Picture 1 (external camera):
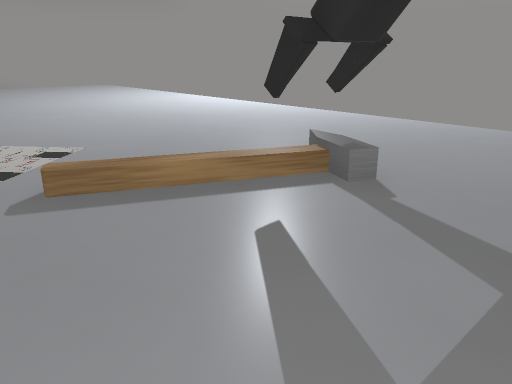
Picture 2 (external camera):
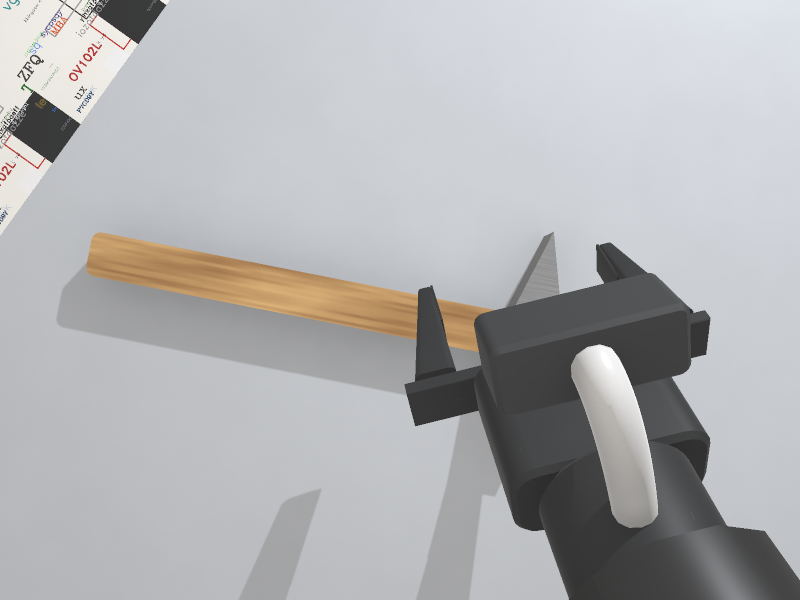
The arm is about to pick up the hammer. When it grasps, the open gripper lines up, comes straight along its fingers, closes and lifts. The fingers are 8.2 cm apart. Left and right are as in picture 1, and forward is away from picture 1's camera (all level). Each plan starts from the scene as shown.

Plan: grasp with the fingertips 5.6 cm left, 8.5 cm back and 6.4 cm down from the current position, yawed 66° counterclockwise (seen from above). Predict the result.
A finger hits the hammer on the way in.

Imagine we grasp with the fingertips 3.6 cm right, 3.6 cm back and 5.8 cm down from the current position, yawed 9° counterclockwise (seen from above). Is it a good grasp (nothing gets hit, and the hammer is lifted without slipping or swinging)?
Yes.

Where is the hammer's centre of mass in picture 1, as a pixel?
(321, 155)

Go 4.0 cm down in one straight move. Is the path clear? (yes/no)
yes

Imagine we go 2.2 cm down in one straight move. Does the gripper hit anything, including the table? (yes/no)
no

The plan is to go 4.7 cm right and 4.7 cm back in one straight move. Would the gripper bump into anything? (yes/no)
no
